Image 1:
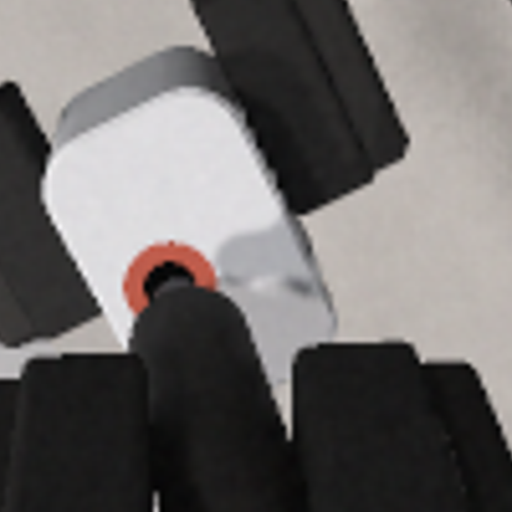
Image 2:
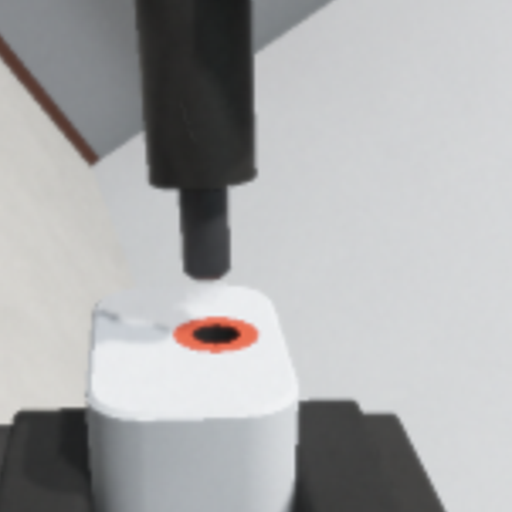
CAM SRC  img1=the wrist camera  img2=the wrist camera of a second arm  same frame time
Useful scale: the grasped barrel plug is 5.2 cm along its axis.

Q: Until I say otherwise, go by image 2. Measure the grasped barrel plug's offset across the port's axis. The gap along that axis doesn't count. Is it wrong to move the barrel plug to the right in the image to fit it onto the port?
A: No
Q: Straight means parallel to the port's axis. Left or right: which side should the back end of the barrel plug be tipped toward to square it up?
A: Right
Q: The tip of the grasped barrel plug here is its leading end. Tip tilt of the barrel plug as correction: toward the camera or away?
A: As correction, the tip should be tilted 5° away from the camera.
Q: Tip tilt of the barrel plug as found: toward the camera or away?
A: As found, the tip is tilted 5° toward the camera.
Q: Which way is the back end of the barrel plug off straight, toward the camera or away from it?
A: Away from the camera, by 5°.
